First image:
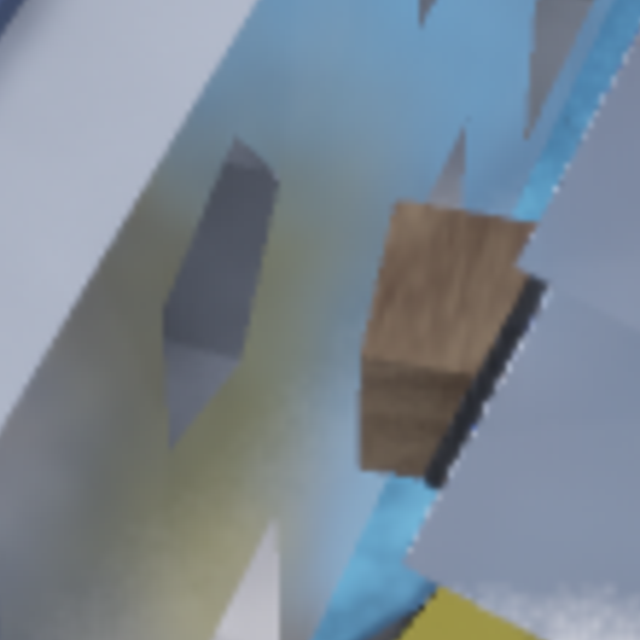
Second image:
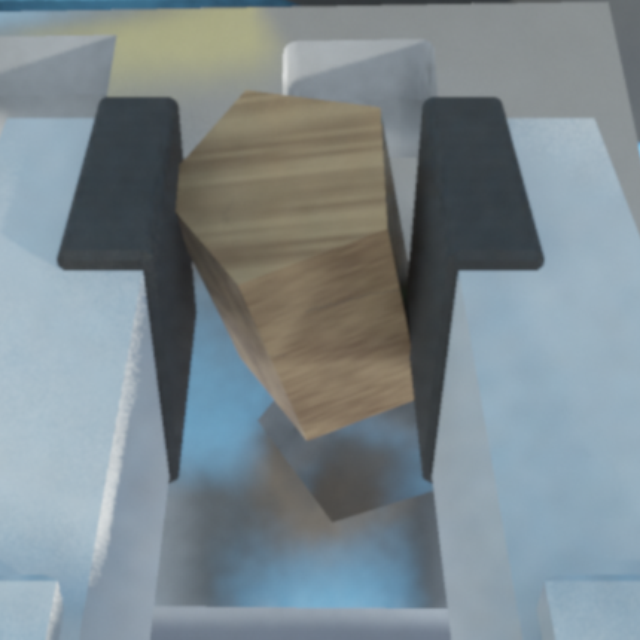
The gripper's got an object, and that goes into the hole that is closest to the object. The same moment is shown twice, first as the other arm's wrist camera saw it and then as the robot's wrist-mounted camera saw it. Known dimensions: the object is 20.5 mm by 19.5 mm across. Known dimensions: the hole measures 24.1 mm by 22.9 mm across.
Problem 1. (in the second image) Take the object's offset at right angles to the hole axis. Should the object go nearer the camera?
Yes
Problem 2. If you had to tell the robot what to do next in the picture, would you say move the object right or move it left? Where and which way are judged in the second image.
I'd say move it right.
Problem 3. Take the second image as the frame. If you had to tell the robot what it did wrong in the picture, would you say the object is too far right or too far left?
I'd say it's too far left.
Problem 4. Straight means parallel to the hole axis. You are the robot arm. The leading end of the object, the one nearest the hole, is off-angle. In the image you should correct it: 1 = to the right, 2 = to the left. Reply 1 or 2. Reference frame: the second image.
2
